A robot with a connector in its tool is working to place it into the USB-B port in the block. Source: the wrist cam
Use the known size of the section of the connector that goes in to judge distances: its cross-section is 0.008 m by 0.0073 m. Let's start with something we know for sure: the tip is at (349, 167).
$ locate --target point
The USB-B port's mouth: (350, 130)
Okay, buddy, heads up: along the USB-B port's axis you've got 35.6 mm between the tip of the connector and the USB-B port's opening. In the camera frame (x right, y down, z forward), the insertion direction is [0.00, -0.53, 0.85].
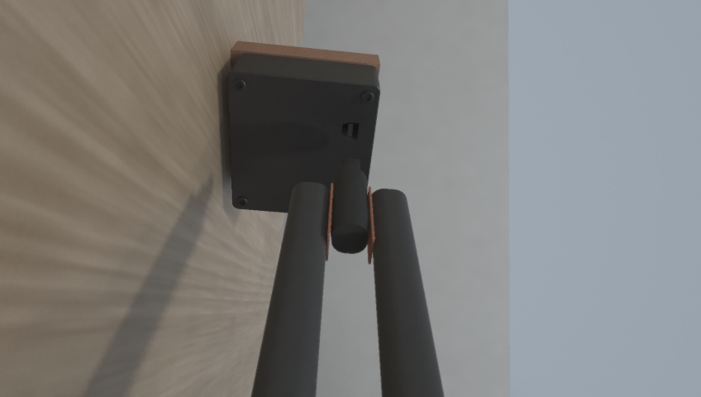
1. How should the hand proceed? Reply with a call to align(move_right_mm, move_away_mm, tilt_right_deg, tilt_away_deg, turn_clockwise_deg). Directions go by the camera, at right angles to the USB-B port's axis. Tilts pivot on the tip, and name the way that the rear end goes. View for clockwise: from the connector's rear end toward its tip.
align(0.0, -0.1, 0, 0, 0)
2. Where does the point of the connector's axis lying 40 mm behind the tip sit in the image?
(349, 224)
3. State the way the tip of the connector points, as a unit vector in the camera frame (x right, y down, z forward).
[0.00, -0.53, 0.85]
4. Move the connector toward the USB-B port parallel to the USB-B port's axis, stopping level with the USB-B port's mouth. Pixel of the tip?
(350, 131)
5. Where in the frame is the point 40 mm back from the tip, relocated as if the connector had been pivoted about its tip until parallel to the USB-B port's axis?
(349, 224)
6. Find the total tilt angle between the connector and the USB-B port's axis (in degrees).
0°
